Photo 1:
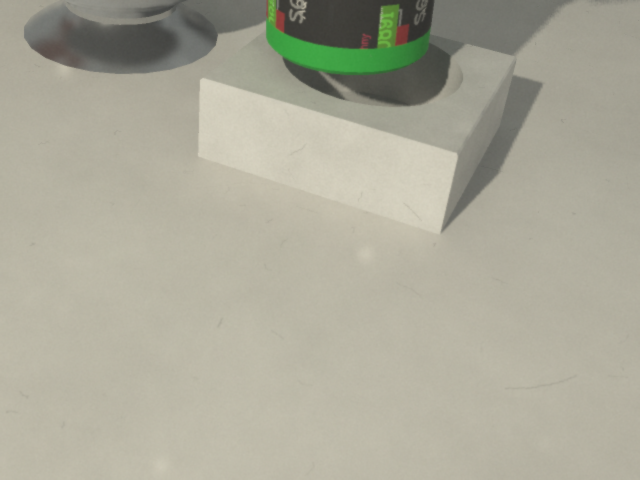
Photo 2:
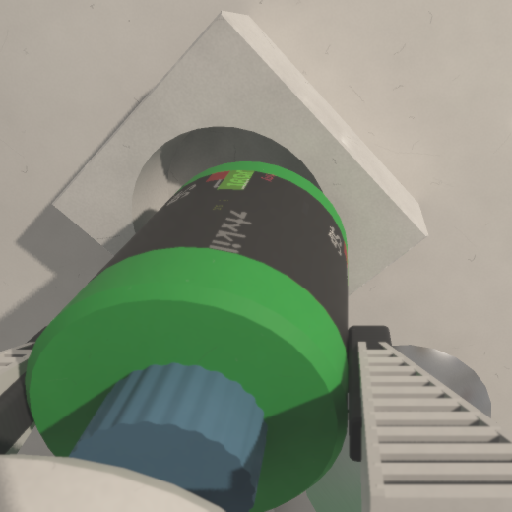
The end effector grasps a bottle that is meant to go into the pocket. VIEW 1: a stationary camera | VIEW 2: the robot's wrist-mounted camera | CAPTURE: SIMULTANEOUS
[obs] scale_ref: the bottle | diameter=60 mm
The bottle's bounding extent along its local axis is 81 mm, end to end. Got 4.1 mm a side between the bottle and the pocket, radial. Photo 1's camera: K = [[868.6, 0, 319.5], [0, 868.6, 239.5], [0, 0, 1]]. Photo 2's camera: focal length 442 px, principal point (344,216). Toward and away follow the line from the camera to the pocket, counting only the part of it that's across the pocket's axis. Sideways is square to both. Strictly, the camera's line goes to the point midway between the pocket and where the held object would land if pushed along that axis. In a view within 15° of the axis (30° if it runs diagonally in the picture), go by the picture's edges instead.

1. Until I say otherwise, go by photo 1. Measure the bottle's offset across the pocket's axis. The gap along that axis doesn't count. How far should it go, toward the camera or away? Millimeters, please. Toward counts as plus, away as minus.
-1.5 mm
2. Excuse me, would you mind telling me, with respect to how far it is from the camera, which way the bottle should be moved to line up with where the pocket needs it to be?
Farther from the camera
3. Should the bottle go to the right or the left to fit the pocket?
It should go to the right.
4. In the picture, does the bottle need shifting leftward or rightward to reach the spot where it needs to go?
It needs shifting rightward.
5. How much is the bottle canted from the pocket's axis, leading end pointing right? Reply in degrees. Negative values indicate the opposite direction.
3
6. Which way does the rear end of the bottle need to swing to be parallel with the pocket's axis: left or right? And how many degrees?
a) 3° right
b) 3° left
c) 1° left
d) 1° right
a
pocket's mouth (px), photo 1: (372,63)
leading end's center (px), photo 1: (346,42)
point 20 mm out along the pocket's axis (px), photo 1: (380,12)
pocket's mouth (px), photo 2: (231,226)
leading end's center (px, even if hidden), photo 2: (256,247)
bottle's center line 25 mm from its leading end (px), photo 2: (239,290)
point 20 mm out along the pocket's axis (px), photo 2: (212,253)
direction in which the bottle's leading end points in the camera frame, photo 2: [0.00, -0.41, 0.91]
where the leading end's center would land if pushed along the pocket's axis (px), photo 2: (261,238)
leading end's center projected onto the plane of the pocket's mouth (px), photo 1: (344,60)
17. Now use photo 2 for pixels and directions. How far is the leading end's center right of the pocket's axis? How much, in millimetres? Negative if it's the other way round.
10.6
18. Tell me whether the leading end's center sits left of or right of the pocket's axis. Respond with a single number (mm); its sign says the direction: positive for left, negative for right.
-10.6
